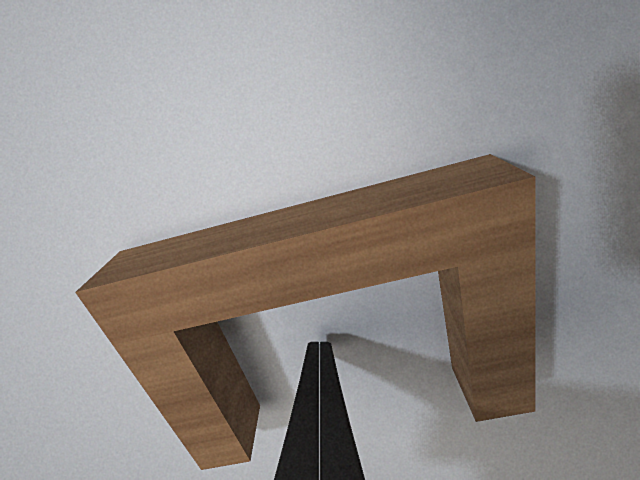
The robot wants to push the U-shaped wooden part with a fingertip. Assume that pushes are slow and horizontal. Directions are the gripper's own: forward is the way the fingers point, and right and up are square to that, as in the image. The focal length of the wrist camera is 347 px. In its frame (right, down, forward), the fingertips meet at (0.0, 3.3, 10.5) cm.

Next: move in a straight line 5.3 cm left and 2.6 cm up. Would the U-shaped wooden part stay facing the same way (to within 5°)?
No.
